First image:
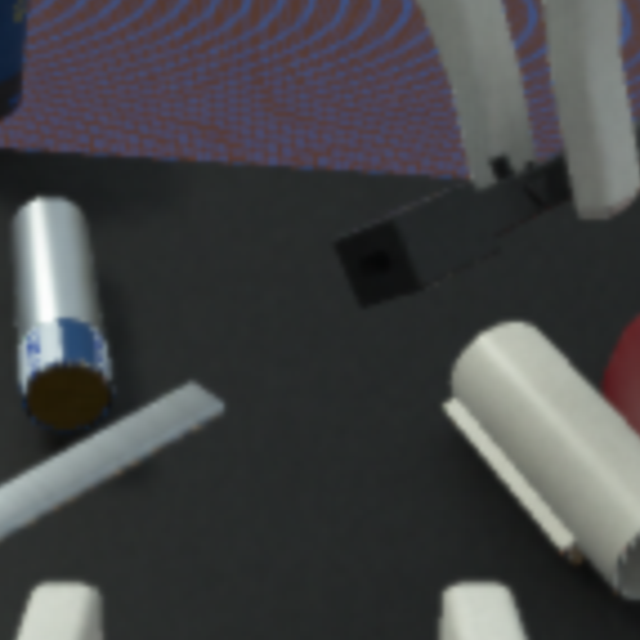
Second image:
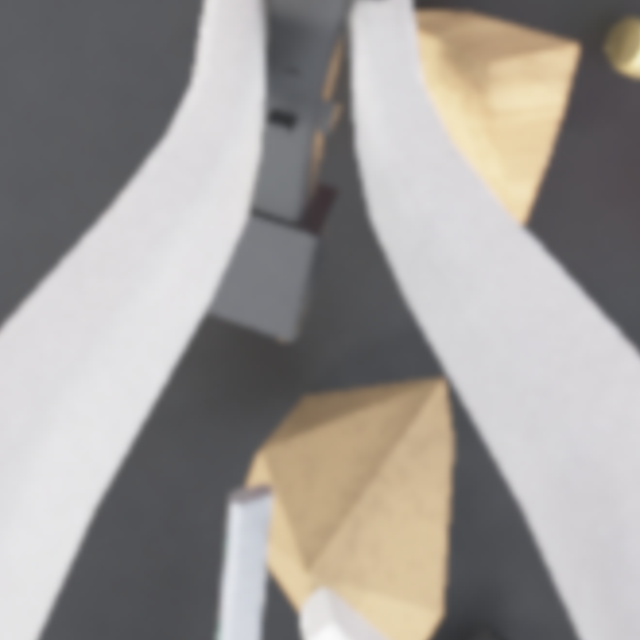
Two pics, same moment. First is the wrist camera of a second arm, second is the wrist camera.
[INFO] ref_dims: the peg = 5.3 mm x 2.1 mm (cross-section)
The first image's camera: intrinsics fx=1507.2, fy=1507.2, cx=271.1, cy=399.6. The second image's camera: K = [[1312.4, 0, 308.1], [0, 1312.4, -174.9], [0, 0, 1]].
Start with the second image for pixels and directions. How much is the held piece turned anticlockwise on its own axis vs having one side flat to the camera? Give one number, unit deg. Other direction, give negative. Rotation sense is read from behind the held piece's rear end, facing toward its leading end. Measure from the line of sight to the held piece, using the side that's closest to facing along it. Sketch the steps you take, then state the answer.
Across its leading end, its midline runs from [195, 278] to [304, 317]
Square to the camera, that would run from [192, 284] to [306, 310]
So it's rolled about 10° clockwise
Answer: -10

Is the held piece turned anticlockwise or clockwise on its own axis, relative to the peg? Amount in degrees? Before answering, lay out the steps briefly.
Across its leading end, its midline runs from [195, 278] to [304, 317]
Matched to the peg, that would run from [195, 306] to [301, 289]
So it's rolled about 41° clockwise
Answer: clockwise, 41°

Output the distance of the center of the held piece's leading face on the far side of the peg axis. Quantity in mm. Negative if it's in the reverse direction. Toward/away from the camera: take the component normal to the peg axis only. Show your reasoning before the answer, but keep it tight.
The second image: leading end at [249, 297], peg at [251, 493]
The first image: leading end at [374, 264], peg at [206, 399]
Let g be the gap along the axis, d the offset away from the second image's camera, and s the offset to the right in the second image
s ≈ -2.1 mm
In the second image it looks 18.1 mm out along the axis: 0.68 g + 0.73 d + 0.01 s = 18.1
In the first image it looks 24.2 mm out along the axis: 0.81 g - 0.21 d + 0.54 s = 24.2
Solving: g = 30.4 mm, d = -3.5 mm
Answer: -3.5

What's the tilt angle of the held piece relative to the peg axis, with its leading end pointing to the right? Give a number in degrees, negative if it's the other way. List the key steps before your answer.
Leading end at [249, 297]
30 mm back along its center line: [303, 46]
If it were straight, that would be at [271, 44]
The difference has a component of 32.5 px to the right
At about 10.37 px/mm, that's 32.5 / 10.37 = 3.1 mm
Its rear end leans asin(3.1 / 30) = 6° that way, so its leading end points to the left
Answer: -6

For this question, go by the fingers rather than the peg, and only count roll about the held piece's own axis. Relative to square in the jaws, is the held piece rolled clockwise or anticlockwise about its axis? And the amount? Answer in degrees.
clockwise, 15°

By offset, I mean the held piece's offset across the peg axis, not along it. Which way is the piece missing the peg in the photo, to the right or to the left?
It's missing it to the left.
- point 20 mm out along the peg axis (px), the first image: [336, 326]
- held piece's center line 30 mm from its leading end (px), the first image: [548, 183]
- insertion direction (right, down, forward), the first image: [-0.68, 0.40, -0.61]
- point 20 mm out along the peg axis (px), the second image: [264, 354]
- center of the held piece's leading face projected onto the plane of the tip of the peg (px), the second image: [231, 517]
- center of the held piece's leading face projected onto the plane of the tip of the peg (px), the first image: [183, 367]
